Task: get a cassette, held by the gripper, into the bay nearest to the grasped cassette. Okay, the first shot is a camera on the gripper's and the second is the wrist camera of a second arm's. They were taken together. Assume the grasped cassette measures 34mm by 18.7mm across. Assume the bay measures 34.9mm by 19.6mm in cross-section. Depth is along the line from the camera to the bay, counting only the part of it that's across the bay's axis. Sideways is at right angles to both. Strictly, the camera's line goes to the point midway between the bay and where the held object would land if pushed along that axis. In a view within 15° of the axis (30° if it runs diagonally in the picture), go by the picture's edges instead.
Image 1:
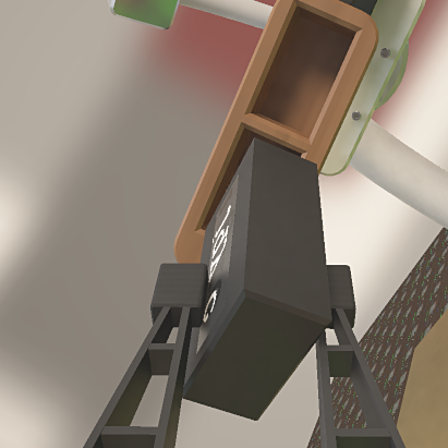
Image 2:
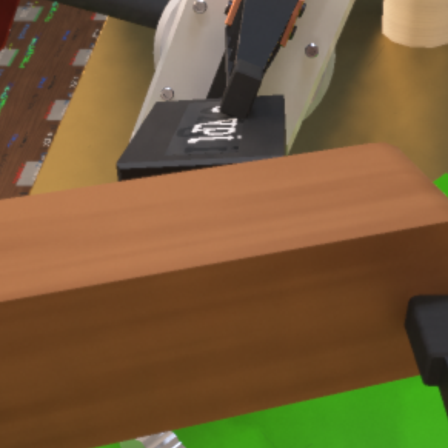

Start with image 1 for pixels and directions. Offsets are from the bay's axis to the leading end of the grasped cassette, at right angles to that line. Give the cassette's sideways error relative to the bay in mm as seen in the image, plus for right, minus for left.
+5.1 mm

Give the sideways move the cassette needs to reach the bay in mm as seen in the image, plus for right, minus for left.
-5.1 mm

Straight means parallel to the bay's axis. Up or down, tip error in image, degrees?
Up 27°

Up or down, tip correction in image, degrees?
Down 27°

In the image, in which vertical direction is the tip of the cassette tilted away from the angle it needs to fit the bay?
Up

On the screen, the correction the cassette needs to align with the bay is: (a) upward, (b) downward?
(b) downward

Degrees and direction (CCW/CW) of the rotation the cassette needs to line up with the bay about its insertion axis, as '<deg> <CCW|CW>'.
3 CCW

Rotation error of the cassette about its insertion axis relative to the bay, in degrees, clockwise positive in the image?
+3

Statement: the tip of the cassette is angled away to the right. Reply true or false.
false

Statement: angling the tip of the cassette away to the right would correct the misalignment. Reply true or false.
true

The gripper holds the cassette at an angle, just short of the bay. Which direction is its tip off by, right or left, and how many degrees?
Left, 5 degrees

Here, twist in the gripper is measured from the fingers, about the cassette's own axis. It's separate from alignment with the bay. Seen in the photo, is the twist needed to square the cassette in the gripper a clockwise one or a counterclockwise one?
It's a counterclockwise twist.

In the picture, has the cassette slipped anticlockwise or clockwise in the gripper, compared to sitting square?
clockwise

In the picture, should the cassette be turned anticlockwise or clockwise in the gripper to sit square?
anticlockwise
